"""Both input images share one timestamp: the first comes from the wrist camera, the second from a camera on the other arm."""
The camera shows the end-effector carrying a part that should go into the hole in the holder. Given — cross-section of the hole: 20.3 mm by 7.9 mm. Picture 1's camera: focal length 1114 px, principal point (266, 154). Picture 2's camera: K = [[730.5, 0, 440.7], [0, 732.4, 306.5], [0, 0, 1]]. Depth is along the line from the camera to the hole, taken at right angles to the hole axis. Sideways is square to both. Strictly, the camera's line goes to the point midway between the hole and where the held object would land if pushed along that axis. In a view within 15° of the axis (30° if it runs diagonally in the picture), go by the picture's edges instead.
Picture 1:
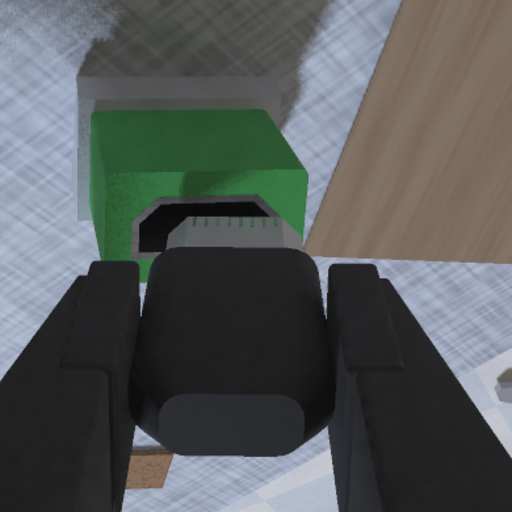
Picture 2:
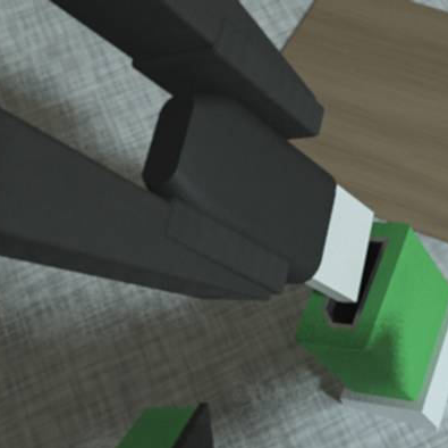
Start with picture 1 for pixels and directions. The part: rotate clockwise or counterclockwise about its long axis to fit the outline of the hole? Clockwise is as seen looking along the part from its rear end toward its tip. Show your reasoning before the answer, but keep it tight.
Across its tip, its midline runs from (168, 238) to (300, 239)
Matched to the hole, that would run from (168, 235) to (300, 242)
So it's rolled about 2° counterclockwise
So: clockwise
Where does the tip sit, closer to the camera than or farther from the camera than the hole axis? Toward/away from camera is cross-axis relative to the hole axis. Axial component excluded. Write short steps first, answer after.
Picture 1: tip at (234, 238), hole at (206, 226)
Picture 2: tip at (351, 257), hole at (352, 281)
Let g be the gap along the axis, d the offset away from picture 1's camera, and s the offset to the right in picture 1
s ≈ 3.1 mm
In picture 1 it looks 3.3 mm out along the axis: 0.46 g + 0.89 d - 0.02 s = 3.3
In picture 2 it looks 3.9 mm out along the axis: 0.68 g - 0.37 d + 0.64 s = 3.9
Solving: g = 3.8 mm, d = 1.8 mm
So: farther
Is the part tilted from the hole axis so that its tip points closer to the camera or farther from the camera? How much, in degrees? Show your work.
Tip at (234, 238)
50 mm back along its center line: (231, 424)
If it were straight, that would be at (327, 443)
The difference has a component of 49.9 px closer to the camera
At about 7.54 px/mm, that's 49.9 / 7.54 = 6.6 mm
Its rear end leans asin(6.6 / 50) = 8° that way, so its tip points farther from the camera
So: 8° farther
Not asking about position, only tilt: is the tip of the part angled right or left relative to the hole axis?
right
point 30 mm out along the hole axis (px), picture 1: (248, 329)
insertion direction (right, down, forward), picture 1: [-0.22, -0.37, 0.90]
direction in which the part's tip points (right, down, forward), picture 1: [-0.02, -0.32, 0.95]
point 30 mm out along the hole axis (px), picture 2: (277, 194)
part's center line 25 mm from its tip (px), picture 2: (275, 208)
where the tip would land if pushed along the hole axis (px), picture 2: (359, 266)
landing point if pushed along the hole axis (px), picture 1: (229, 227)
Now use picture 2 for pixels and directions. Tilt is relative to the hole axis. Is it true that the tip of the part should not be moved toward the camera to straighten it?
No
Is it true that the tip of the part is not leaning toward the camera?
Yes
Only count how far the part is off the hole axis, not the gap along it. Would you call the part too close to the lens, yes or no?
No
